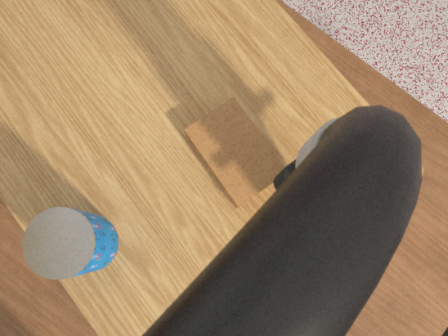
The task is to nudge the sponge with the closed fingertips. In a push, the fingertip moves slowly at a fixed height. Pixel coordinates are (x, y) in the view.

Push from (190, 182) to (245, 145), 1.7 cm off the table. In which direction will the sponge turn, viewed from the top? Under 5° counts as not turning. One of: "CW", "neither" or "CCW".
neither
